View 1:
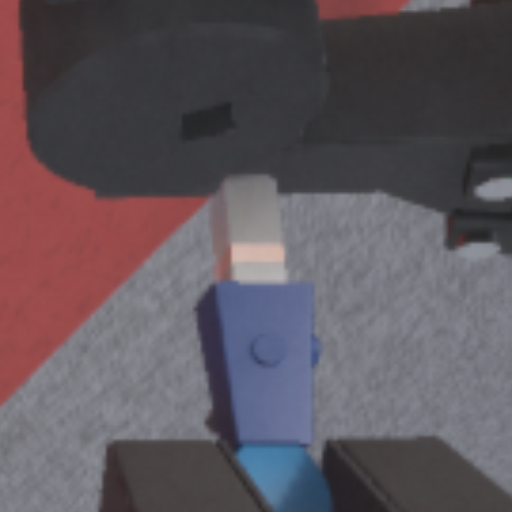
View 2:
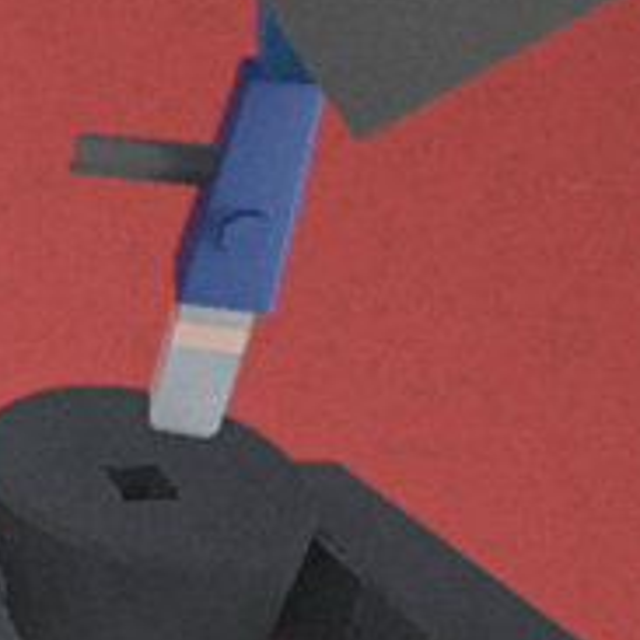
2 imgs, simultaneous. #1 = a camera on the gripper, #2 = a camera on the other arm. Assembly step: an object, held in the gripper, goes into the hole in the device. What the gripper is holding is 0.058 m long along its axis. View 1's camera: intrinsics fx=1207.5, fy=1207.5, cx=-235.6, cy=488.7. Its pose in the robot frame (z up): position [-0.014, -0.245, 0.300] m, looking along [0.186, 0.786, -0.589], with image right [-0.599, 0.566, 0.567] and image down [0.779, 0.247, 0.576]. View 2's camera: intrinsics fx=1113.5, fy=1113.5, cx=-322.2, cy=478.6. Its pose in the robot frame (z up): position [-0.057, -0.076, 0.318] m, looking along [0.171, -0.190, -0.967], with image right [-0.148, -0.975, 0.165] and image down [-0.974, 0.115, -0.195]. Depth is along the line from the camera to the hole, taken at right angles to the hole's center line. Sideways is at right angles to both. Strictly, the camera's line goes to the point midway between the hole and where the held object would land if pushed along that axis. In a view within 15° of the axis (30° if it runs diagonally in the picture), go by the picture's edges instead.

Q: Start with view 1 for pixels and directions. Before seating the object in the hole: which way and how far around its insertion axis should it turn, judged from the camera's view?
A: counterclockwise 25°
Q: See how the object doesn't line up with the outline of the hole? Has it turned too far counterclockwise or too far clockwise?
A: clockwise
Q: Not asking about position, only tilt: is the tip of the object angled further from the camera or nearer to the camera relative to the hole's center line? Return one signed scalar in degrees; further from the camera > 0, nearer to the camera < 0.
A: -1
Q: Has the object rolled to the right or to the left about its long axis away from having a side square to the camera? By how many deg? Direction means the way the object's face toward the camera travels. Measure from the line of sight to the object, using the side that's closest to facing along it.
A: Unclear from this view: probably between 9 degrees right and 42 degrees right. A closer look or another angle would help.
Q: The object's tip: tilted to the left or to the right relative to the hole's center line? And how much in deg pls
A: right, 1 degree
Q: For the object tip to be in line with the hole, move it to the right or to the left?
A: left
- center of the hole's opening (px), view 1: x=206, y=123
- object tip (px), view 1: x=241, y=185
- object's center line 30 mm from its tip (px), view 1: x=268, y=478
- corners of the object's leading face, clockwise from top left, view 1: x=227, y=175, x=268, y=175, x=254, y=195, x=214, y=195
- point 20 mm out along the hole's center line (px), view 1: x=226, y=303
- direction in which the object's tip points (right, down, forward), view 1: [0.02, -0.96, 0.27]
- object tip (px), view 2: x=179, y=420
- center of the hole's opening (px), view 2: x=141, y=482
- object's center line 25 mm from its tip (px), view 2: x=271, y=104
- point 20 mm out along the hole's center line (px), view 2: x=208, y=267
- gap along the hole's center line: 0.0078 m
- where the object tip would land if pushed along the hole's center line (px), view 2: x=154, y=499
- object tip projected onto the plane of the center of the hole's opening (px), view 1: x=233, y=117
